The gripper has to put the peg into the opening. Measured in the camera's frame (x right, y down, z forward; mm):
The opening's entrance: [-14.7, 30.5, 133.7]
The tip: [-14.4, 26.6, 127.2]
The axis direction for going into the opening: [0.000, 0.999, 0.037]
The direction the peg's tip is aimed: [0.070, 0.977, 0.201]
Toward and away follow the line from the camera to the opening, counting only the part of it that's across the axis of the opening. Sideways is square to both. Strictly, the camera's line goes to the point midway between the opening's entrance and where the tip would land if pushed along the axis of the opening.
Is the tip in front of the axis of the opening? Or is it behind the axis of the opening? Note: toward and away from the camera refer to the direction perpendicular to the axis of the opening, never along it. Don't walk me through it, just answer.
in front
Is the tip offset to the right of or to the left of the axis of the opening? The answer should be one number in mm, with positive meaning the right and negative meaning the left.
-0.4
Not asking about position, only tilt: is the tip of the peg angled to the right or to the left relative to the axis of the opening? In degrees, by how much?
right, 5 deg
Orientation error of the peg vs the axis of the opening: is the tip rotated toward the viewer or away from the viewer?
away
